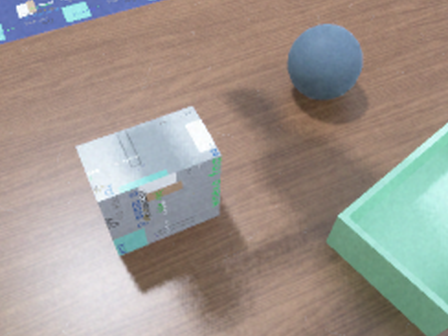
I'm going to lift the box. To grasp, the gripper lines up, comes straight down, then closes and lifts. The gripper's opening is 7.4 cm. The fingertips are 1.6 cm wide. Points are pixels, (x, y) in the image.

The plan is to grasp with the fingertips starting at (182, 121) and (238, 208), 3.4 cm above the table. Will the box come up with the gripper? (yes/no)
yes
